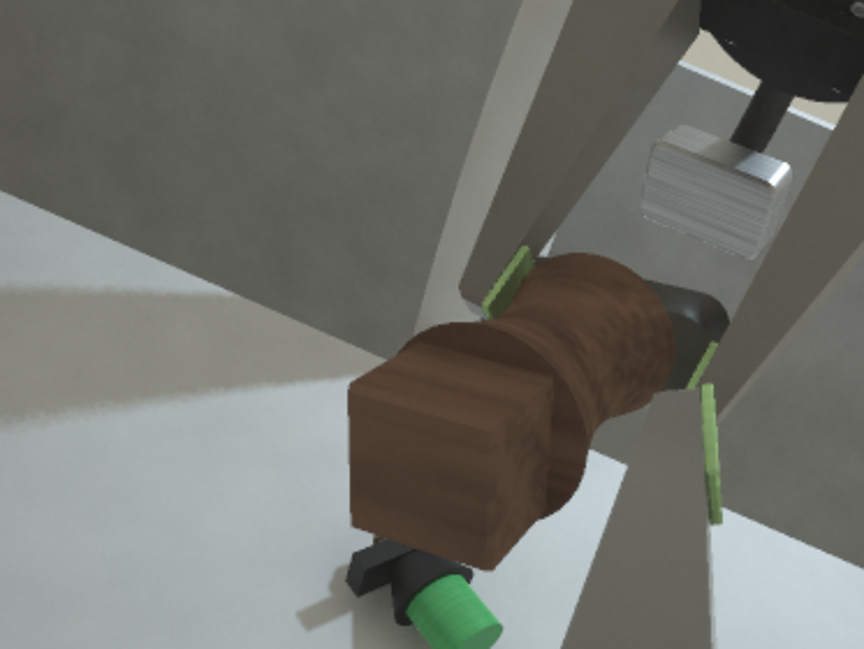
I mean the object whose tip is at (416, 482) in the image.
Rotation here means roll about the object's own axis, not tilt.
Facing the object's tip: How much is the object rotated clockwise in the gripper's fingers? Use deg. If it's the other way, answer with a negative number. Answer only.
-15
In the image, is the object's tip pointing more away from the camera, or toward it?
toward
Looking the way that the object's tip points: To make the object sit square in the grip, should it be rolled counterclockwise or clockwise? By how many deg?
counterclockwise, 15 deg
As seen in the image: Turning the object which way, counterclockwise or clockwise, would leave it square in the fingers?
clockwise
